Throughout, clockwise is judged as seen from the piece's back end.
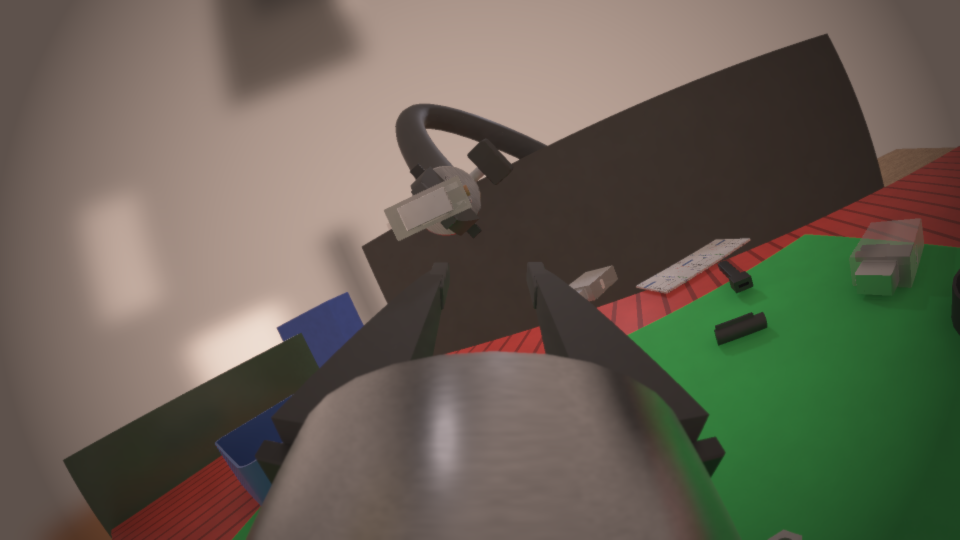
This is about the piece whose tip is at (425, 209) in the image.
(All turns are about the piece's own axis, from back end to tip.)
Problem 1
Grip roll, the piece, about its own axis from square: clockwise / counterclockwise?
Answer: counterclockwise
